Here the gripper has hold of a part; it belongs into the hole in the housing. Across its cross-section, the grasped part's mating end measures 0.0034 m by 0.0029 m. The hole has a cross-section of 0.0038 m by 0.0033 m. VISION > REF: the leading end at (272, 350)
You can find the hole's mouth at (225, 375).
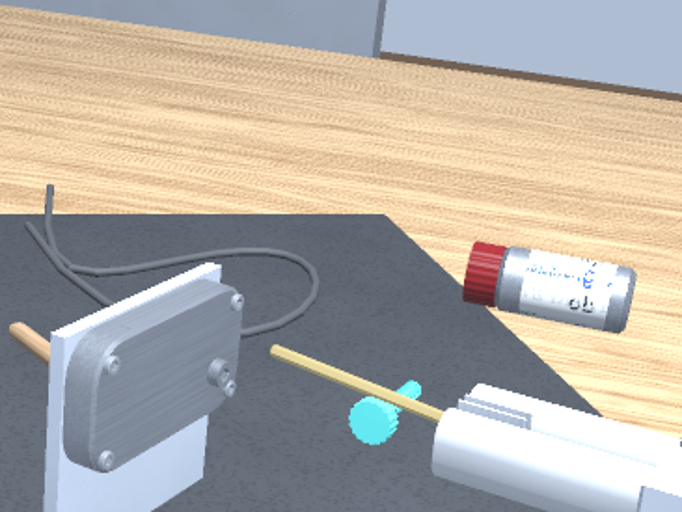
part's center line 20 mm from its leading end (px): (338, 376)
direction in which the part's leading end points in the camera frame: [-0.83, -0.34, 0.43]
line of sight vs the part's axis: 66°
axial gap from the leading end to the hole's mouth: 12.3 mm
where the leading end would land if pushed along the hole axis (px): (232, 337)
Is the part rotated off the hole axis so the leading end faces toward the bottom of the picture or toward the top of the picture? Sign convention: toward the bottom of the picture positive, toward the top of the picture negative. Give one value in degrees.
-4
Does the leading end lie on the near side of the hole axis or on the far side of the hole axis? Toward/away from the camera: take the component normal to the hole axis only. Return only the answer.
near side
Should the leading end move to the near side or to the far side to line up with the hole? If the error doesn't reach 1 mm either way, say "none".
far side
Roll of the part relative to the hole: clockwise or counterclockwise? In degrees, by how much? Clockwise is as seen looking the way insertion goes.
Unclear from this view: somewhere between 41° clockwise and 27° counterclockwise. I'd look again from closer, or from another side.
